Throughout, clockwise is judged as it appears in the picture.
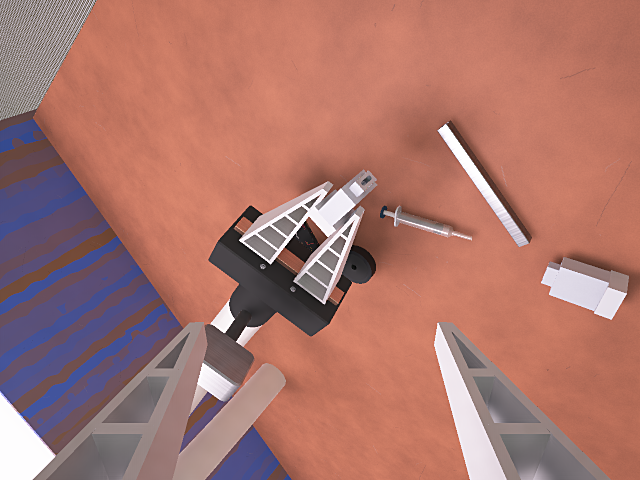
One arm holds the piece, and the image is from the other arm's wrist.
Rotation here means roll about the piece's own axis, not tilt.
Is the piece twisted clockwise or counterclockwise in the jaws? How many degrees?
10.2° clockwise
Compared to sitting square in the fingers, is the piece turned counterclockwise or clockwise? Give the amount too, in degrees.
10.2° clockwise
